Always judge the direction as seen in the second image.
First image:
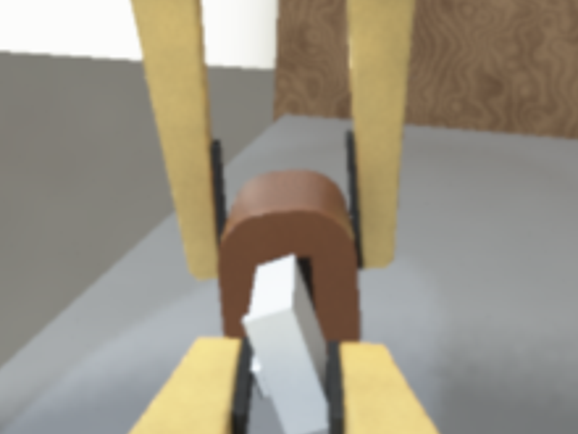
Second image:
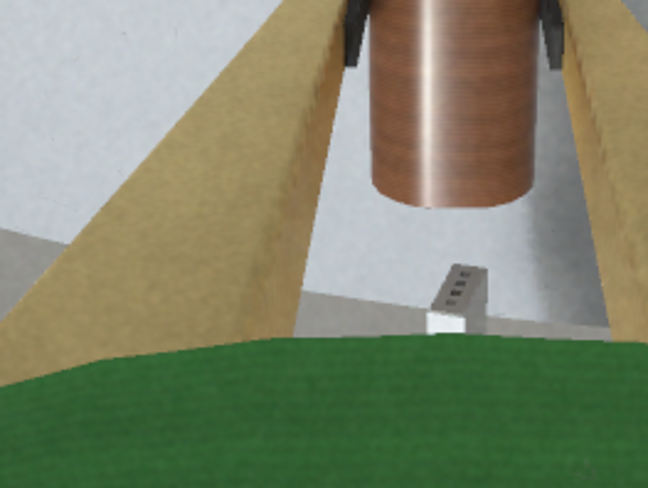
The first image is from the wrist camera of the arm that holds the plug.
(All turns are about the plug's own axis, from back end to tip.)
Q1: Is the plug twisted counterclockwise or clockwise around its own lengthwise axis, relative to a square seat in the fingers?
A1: clockwise
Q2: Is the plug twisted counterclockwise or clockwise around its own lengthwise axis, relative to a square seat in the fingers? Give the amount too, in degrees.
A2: clockwise, 21 degrees
